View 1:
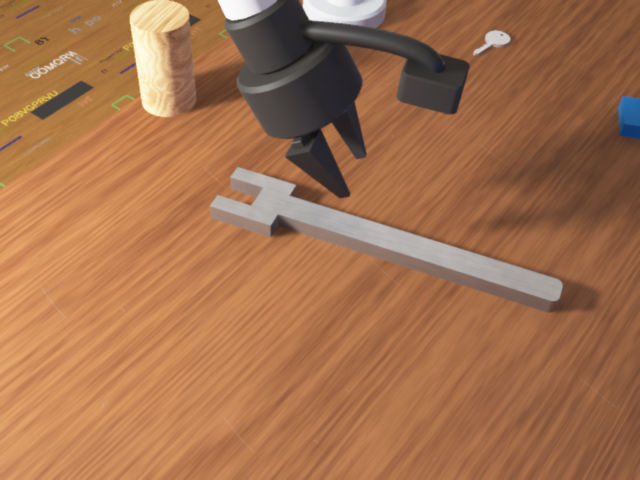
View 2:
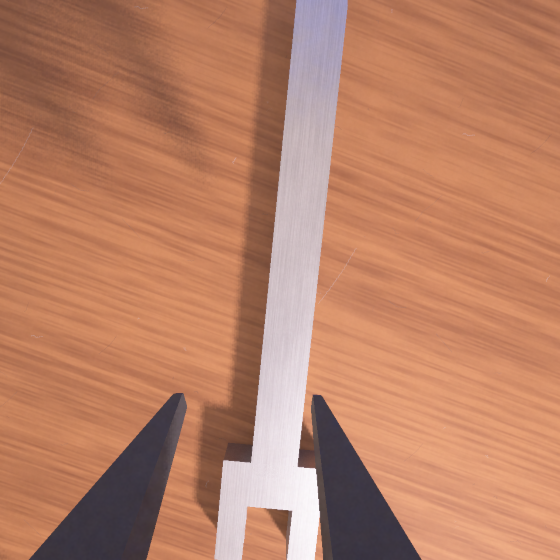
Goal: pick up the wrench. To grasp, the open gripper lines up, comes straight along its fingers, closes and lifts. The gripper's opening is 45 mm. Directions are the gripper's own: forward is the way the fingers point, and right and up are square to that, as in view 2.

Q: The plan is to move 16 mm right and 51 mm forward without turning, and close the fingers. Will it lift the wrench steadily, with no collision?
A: Yes.

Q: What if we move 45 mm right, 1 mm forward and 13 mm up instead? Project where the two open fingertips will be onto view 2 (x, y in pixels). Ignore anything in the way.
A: (314, 375) and (448, 377)
